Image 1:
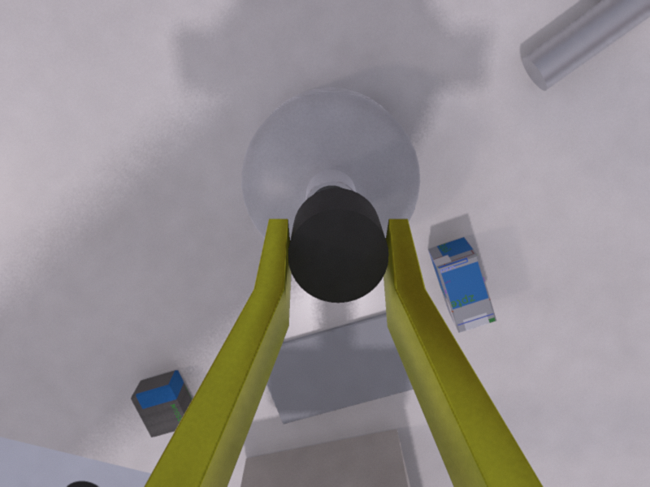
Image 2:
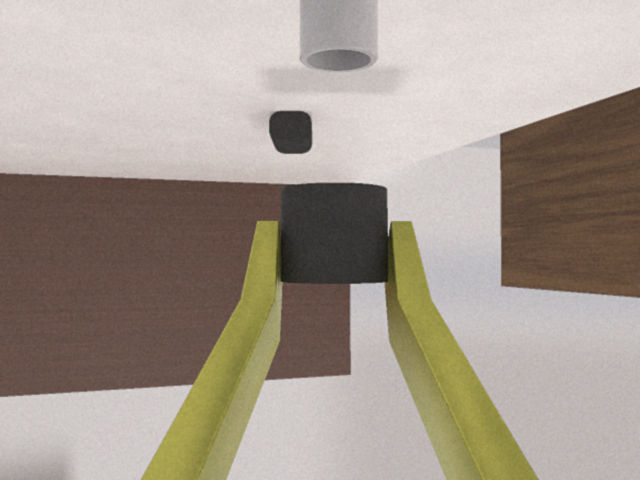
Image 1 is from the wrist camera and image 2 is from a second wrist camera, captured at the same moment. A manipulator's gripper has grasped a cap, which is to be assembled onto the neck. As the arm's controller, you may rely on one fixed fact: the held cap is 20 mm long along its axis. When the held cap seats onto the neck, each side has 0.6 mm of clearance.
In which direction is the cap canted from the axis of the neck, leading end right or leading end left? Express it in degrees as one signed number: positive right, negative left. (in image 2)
0

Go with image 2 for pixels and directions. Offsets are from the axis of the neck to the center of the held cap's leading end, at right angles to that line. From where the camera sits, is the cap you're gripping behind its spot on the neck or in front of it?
Behind

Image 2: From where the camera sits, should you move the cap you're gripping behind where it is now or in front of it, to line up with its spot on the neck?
In front
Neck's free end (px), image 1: (331, 206)
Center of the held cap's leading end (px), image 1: (336, 230)
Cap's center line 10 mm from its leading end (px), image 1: (337, 242)
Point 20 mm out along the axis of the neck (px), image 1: (332, 226)
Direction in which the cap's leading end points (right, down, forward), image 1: [0.00, -0.32, 0.95]
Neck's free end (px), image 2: (338, 60)
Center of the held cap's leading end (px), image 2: (334, 188)
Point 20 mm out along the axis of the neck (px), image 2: (338, 154)
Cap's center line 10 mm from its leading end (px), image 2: (334, 235)
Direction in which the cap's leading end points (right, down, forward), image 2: [0.00, -1.00, 0.03]
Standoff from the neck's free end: 27.2 mm
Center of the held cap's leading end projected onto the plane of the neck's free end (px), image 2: (334, 62)
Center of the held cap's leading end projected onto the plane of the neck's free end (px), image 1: (334, 202)
